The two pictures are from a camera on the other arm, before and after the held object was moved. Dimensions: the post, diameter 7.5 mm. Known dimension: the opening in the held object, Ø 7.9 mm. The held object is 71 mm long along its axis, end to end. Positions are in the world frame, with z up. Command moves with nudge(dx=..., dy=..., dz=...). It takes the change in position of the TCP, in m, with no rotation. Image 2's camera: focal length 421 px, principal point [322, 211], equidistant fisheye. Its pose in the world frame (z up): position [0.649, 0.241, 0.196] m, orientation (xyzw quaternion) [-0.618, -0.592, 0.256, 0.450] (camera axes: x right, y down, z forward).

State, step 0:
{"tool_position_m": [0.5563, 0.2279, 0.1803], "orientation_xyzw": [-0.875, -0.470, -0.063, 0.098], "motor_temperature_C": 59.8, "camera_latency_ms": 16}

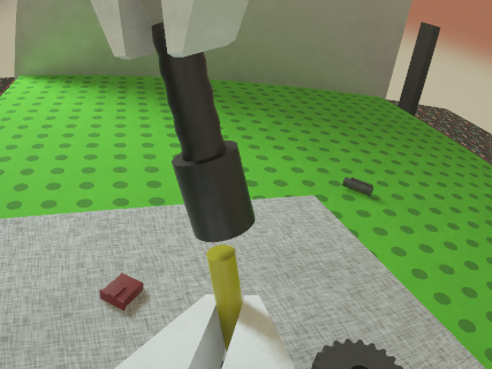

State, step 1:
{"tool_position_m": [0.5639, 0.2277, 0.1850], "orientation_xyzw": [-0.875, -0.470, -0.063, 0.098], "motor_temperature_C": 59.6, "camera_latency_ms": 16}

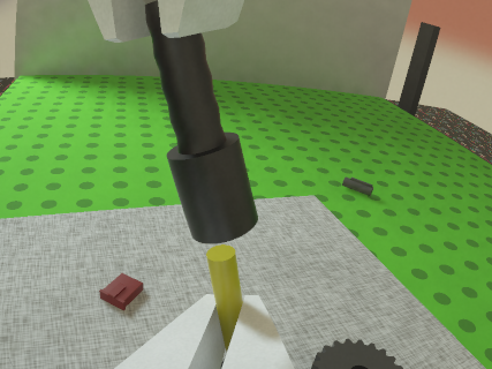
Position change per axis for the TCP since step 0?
[0.0076, -0.0002, 0.0047]
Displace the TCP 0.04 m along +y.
nudge(dx=0.0000, dy=0.0400, dz=0.0000)
